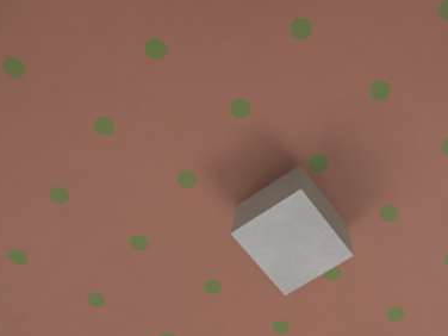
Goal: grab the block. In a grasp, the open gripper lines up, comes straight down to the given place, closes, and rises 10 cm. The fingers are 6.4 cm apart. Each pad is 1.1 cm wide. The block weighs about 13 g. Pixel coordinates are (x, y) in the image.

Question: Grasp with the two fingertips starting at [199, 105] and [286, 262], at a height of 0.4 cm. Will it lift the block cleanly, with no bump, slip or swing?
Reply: No.
